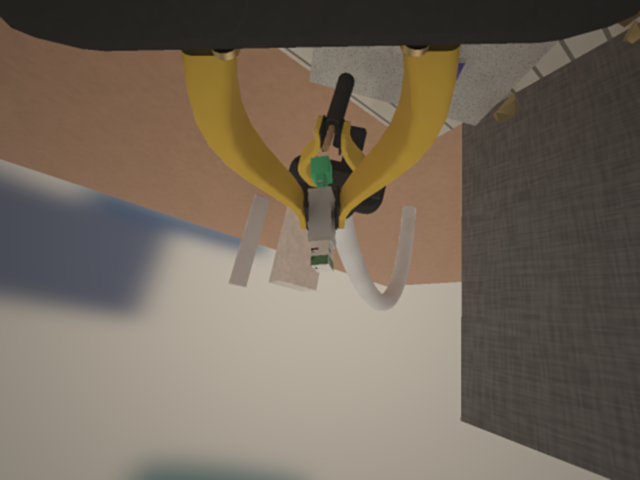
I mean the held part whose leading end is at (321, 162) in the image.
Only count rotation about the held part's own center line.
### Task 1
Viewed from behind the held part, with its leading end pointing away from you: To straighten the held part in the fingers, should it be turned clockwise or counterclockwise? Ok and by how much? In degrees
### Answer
Clockwise, 11°
